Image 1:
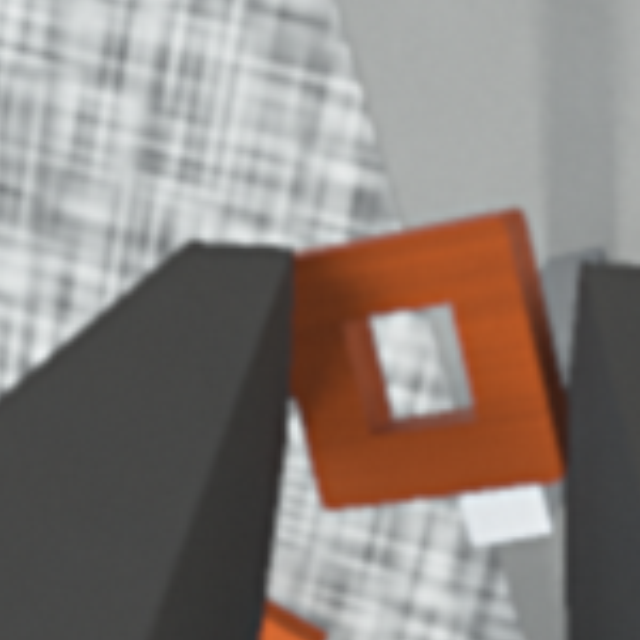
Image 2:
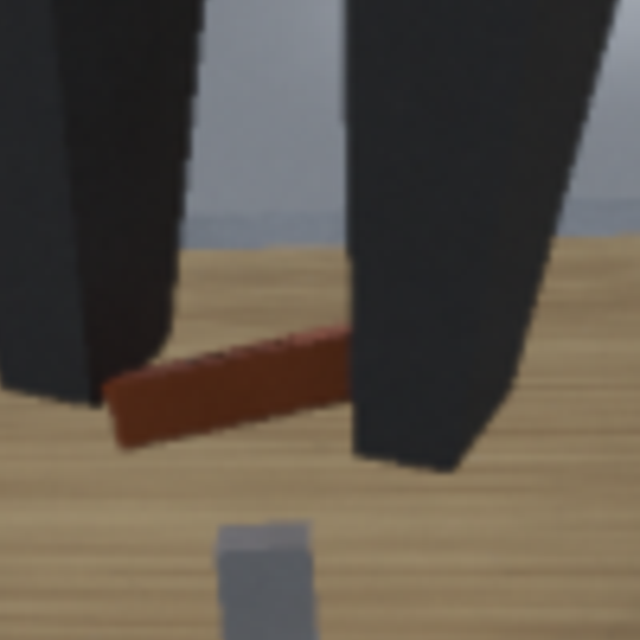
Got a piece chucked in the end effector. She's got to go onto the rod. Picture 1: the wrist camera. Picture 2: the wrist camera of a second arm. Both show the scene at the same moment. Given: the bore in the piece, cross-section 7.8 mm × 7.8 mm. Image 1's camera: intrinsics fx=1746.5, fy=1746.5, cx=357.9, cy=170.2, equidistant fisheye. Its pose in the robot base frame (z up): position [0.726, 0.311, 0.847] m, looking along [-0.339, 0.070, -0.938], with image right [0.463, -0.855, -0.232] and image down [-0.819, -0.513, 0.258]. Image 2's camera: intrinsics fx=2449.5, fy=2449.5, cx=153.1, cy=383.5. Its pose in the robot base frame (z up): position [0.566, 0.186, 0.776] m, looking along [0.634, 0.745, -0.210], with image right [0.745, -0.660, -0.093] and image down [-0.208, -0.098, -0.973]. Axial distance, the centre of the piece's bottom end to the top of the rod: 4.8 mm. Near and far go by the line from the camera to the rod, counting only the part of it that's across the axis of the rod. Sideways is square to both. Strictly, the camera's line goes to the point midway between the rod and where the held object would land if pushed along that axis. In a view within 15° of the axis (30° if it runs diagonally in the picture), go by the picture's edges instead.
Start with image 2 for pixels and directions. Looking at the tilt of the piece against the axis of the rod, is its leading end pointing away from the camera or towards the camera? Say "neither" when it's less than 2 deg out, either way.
towards
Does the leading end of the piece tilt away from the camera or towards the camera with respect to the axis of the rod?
towards
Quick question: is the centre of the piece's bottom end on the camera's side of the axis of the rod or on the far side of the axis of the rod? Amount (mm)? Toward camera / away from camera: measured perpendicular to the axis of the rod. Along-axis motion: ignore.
13.8 mm to the far side
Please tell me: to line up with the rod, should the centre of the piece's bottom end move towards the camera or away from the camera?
towards
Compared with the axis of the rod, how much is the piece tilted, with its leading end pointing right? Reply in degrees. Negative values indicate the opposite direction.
+8
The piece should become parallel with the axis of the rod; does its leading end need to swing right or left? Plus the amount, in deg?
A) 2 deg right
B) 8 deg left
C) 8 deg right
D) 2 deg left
B
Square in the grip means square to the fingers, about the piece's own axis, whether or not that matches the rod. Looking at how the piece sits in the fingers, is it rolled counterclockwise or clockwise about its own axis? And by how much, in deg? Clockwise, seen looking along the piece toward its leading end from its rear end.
17 deg counterclockwise
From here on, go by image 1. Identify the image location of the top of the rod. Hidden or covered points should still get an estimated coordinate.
x=501, y=502
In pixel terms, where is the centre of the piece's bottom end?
x=433, y=355
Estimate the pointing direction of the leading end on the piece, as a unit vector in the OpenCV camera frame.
[0.40, -0.14, 0.91]
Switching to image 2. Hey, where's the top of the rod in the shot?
x=262, y=536
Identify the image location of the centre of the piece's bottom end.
x=253, y=414
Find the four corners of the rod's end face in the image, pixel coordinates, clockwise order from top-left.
x=217, y=526, x=309, y=519, x=309, y=545, x=214, y=552
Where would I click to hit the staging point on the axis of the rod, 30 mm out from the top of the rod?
x=222, y=70
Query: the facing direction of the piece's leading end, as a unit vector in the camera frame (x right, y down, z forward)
[0.22, 0.97, 0.05]
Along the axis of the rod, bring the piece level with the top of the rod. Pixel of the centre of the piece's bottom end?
x=259, y=481
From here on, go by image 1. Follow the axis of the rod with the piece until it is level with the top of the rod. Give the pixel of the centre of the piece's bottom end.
x=446, y=330
